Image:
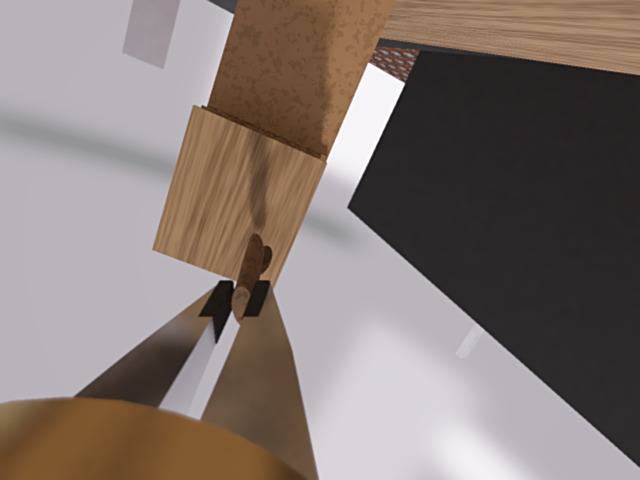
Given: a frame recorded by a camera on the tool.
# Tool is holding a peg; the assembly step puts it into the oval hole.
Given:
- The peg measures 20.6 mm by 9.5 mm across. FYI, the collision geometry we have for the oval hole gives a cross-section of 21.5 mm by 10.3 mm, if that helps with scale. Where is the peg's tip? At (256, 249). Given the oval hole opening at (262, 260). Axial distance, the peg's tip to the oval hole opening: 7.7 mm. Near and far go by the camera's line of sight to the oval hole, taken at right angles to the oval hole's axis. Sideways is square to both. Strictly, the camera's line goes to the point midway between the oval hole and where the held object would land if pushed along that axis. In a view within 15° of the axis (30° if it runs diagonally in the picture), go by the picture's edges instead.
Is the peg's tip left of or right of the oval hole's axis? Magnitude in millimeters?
left, 6.2 mm

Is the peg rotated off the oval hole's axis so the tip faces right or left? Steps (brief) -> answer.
Tip at (256, 249)
50 mm back along its center line: (245, 293)
If it were straight, that would be at (237, 289)
The difference has a component of 9.4 px right
At about 2.18 px/mm, that's 9.4 / 2.18 = 4.3 mm
Its tail end leans asin(4.3 / 50) = 5° that way, so its tip points left
Answer: left

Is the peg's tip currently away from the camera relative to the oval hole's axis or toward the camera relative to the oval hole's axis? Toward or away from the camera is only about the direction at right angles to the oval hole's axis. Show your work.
Tip at (256, 249), oval hole at (262, 260)
Gap along the axis ≈ 7.7 mm
Pushed straight in, it lands at (258, 244)
Its miss has a component of 13.1 px toward the camera
Scale that way ≈ 1.48 px/mm
Offset = 13.1 / 1.48 = 8.9 mm
Answer: toward

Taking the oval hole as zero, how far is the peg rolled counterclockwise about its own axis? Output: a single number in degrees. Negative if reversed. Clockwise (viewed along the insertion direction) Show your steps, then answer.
Across its tip, its midline runs from (248, 249) to (264, 249)
Matched to the oval hole, that would run from (248, 246) to (263, 252)
So it's rolled about 23° counterclockwise
Answer: 23

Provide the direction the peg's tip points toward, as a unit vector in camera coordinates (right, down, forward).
[-0.07, -0.39, 0.92]

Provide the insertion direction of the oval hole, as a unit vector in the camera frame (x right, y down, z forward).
[0.01, -0.35, 0.94]

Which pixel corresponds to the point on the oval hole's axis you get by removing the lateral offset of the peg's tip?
(260, 265)
